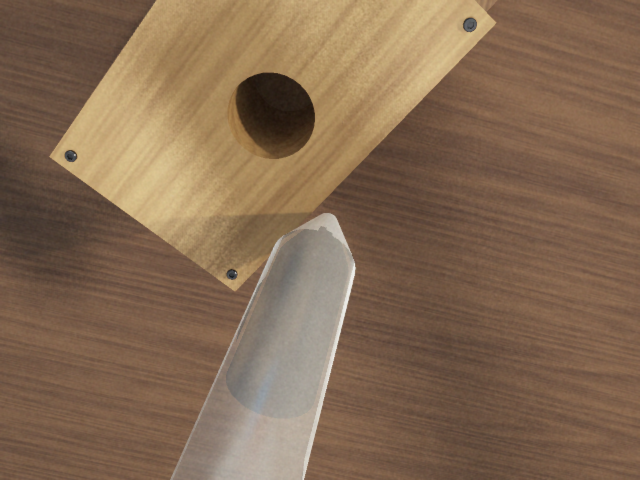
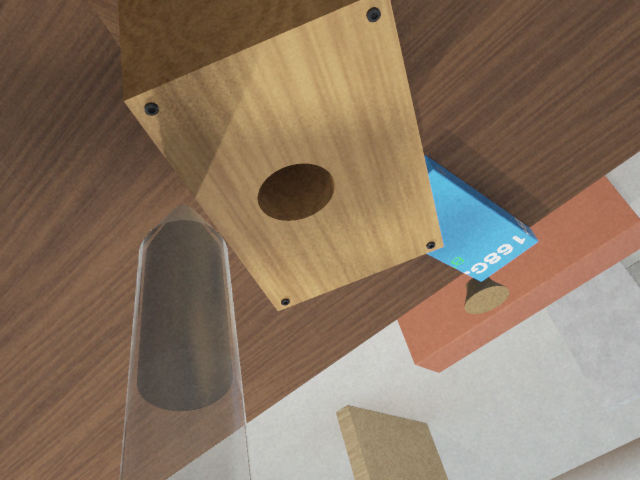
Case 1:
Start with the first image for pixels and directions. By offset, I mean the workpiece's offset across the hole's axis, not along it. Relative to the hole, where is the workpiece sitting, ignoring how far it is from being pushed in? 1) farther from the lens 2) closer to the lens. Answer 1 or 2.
1
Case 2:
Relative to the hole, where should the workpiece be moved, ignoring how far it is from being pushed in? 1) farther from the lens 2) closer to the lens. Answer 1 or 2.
2
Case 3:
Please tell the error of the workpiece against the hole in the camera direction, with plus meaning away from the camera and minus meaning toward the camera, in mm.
+31.0 mm
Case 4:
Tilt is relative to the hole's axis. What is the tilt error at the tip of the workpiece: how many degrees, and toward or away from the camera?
11° toward the camera
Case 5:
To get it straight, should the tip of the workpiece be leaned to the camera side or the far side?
Lean it 11° to the far side.
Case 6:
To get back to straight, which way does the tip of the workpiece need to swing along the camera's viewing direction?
Away from the camera
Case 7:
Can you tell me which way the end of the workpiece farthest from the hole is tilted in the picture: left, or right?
Left
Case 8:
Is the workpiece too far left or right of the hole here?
right
